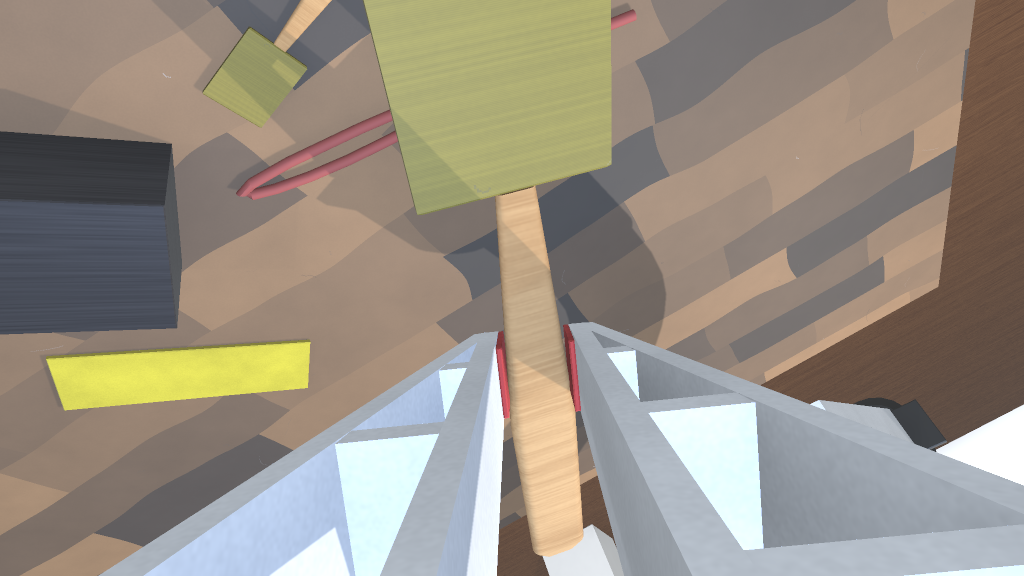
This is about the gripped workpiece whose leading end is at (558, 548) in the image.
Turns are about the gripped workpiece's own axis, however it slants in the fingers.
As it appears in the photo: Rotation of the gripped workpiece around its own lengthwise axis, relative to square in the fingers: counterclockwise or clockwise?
counterclockwise

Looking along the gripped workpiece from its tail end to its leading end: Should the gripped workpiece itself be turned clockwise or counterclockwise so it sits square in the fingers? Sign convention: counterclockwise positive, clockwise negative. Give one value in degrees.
-15
